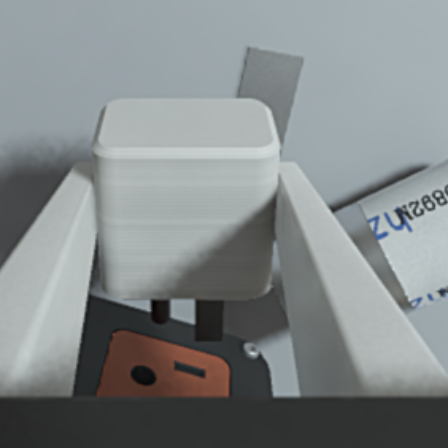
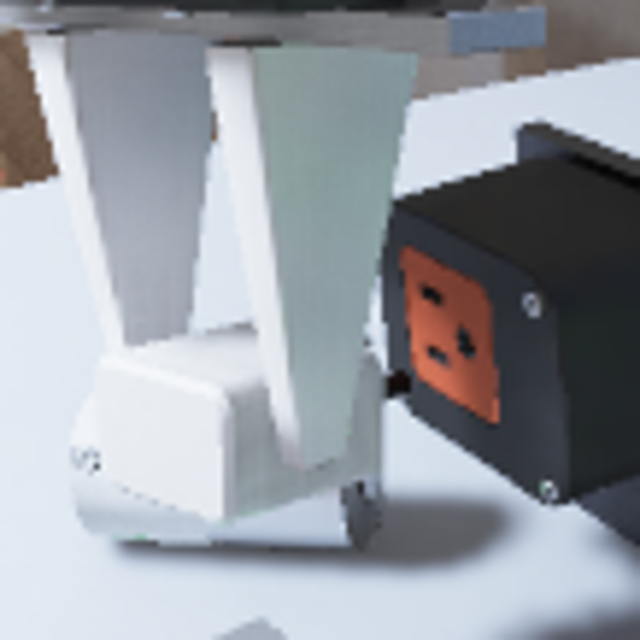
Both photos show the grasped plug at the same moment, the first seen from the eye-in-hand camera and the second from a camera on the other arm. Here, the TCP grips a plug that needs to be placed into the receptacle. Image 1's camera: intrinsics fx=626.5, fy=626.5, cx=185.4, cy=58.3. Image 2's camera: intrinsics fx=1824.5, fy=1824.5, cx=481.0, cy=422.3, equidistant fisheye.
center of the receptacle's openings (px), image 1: (167, 382)
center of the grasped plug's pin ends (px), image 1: (185, 318)
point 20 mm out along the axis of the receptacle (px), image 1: (190, 309)
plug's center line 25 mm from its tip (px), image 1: (185, 231)
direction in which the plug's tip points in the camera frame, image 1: [0.00, 0.92, 0.38]
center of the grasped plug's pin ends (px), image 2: (381, 375)
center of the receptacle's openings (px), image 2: (448, 334)
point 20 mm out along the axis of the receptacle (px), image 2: (355, 365)
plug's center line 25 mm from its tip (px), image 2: (280, 405)
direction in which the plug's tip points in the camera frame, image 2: [0.67, -0.22, 0.71]
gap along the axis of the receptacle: 15.0 mm
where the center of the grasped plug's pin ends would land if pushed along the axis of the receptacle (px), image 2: (450, 352)
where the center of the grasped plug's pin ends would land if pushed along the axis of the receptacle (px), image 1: (168, 371)
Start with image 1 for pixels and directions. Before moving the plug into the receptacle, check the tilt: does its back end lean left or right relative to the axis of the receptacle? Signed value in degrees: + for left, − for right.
13
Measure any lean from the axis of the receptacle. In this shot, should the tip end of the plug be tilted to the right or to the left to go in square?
It should be tilted to the left.
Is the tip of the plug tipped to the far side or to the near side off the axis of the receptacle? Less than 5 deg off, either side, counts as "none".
far side
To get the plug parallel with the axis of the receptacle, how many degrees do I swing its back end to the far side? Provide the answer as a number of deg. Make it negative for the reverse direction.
13
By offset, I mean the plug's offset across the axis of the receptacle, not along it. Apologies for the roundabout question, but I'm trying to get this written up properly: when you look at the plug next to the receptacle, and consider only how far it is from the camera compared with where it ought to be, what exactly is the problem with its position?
It's too far from the camera
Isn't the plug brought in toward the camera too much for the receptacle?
No
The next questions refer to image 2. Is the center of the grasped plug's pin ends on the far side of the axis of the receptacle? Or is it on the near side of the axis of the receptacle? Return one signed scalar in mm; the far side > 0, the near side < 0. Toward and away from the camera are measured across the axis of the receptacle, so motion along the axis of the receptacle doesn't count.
1.7
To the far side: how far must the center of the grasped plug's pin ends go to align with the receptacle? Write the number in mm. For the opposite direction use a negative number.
-1.7
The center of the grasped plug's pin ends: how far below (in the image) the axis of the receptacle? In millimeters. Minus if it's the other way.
3.3
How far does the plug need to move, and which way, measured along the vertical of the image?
3.3 mm toward the top
